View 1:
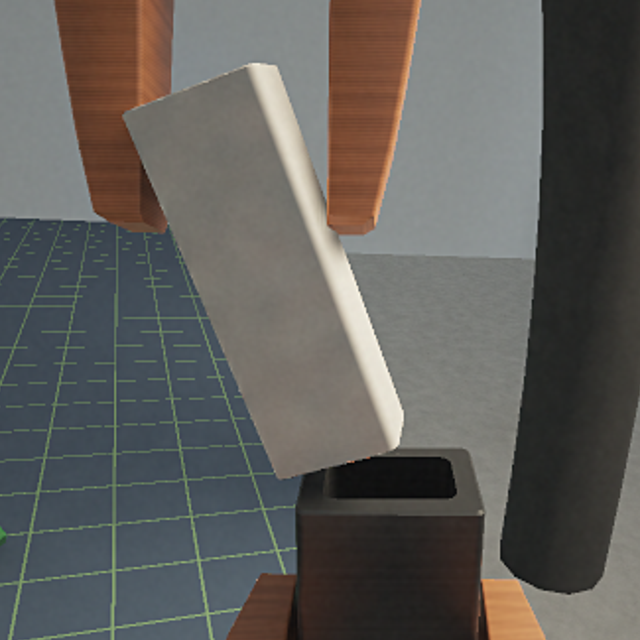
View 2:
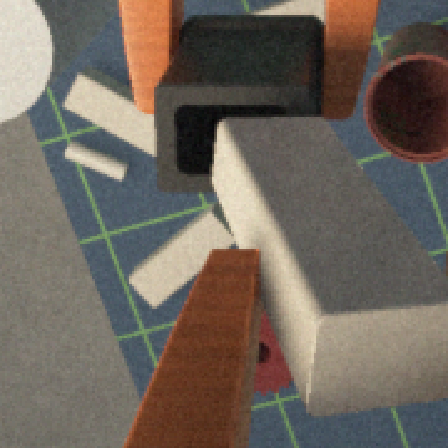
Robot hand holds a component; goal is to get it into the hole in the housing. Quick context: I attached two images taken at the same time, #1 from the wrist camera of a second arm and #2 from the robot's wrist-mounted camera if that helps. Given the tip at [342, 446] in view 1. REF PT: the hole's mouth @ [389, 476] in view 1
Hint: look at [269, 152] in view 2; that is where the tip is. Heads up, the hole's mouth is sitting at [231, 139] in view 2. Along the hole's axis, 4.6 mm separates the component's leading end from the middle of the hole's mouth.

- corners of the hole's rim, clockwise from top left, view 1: [328, 456], [449, 457], [458, 499], [321, 498]
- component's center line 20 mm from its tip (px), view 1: [289, 311]
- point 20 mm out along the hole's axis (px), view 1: [392, 337]
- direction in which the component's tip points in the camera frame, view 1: [0.32, 0.91, 0.25]
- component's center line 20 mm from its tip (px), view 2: [308, 217]
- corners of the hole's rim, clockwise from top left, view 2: [174, 104], [287, 104], [288, 175], [176, 174]
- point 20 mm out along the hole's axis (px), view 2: [211, 203]
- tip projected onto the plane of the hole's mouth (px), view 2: [272, 138]
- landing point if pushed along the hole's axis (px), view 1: [342, 476]
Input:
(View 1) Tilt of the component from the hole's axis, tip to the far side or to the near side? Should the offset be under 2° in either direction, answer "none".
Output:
none
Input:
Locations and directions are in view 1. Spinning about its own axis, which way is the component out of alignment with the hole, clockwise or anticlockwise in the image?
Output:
It's out clockwise.
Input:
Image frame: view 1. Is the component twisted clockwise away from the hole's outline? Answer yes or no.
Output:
Yes
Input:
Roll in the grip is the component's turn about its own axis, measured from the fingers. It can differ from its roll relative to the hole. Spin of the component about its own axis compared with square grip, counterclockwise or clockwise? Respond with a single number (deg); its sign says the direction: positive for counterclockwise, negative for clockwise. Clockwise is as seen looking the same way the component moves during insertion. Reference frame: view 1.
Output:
-7
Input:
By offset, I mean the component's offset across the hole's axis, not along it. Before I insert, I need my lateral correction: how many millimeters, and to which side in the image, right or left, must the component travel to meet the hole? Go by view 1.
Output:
6 mm, right
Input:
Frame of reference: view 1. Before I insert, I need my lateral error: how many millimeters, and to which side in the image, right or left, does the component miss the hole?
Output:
6 mm, left
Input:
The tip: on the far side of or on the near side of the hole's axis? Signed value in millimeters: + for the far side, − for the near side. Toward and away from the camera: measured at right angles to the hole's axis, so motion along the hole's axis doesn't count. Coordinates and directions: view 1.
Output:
0
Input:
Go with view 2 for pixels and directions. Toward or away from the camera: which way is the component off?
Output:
Toward the camera
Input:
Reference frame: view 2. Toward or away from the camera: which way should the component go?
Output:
Away from the camera
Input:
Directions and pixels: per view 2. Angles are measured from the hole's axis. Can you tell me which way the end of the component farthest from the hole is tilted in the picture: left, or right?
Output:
Right
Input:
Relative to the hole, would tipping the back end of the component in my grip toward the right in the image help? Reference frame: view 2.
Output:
No
